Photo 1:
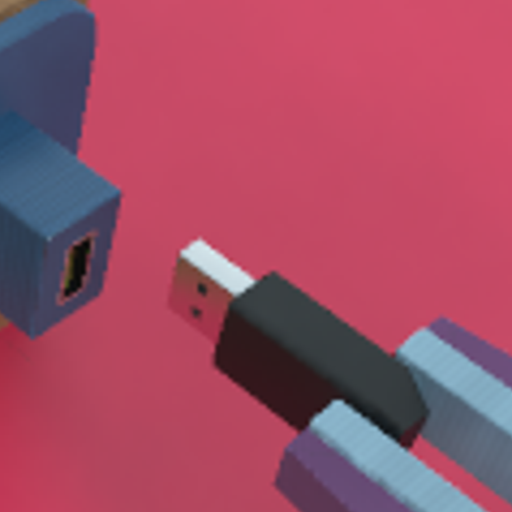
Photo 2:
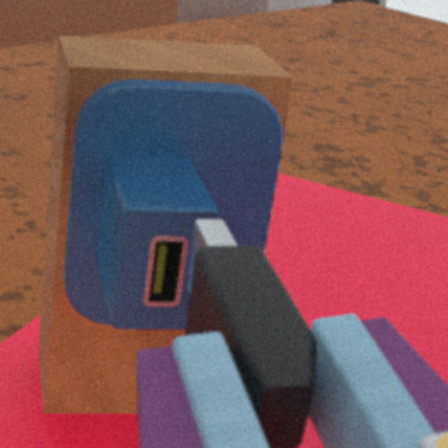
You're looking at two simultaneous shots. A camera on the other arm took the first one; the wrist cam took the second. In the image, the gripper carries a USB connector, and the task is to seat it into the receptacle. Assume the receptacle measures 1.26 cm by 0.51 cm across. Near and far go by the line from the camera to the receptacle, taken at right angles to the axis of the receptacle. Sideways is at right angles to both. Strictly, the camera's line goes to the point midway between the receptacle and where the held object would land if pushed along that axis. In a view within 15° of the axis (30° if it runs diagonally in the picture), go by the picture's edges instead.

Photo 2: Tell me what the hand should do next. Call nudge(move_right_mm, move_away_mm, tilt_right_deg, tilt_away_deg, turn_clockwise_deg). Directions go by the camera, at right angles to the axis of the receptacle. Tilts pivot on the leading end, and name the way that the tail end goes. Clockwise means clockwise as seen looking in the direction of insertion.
nudge(-7.2, 11.2, 0, 0, 1)
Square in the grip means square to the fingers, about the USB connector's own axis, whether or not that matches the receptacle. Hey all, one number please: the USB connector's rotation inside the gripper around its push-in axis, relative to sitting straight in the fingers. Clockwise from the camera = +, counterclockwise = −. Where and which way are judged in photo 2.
7°
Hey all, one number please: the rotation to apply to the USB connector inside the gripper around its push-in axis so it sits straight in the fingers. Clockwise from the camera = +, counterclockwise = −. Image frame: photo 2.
-7°
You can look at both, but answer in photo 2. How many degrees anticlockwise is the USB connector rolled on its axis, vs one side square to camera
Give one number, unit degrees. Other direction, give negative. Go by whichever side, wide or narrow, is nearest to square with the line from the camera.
-29
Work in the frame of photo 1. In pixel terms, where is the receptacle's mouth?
(76, 268)
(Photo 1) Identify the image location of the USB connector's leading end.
(181, 272)
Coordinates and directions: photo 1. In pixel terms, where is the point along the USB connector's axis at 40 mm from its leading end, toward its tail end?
(392, 431)
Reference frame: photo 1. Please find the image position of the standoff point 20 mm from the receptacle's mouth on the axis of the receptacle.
(165, 338)
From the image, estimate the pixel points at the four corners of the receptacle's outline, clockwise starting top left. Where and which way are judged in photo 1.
(70, 248), (92, 233), (82, 287), (60, 301)
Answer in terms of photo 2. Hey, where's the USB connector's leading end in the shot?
(205, 254)
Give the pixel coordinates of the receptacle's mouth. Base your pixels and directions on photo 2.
(165, 272)
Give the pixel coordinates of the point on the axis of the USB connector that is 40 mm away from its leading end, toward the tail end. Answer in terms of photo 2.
(277, 407)
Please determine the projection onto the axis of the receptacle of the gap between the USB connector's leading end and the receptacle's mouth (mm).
19 mm
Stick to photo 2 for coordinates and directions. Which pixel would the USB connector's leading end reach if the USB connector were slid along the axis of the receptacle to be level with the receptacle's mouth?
(181, 205)
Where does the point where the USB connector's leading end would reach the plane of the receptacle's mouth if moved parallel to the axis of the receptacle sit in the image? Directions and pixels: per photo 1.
(93, 205)
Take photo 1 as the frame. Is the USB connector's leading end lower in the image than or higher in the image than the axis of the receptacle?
higher
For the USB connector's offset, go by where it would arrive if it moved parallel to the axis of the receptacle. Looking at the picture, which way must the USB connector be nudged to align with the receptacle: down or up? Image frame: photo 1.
Down
